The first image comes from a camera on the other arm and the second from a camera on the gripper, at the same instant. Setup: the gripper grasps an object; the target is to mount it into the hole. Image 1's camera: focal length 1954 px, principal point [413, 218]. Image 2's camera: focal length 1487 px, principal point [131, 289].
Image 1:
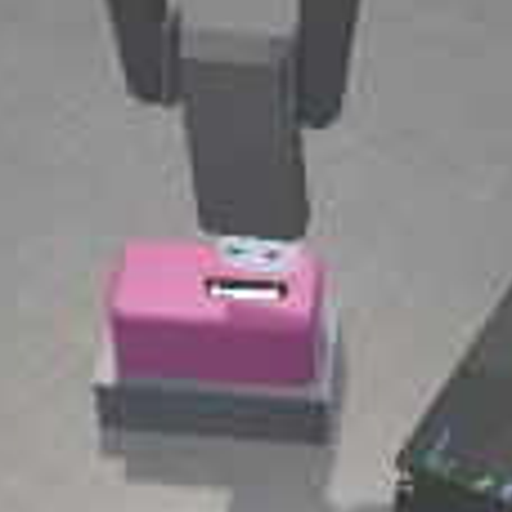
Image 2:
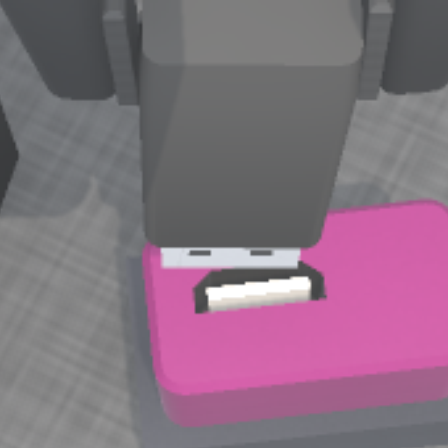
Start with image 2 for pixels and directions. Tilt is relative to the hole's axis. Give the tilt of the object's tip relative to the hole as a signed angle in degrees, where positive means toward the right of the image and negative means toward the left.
-3°
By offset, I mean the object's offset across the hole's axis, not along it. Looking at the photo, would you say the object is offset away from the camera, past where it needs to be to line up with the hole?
Yes
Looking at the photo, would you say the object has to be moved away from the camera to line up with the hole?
No
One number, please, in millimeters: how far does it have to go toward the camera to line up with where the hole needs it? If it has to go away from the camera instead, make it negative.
+1 mm
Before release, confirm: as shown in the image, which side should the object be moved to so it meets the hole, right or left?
Right
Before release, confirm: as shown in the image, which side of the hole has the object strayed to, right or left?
Left
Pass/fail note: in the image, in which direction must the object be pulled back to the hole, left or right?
Right
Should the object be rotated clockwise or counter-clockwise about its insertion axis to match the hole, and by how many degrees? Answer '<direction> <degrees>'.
counter-clockwise 6
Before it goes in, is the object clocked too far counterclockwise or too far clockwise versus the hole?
clockwise
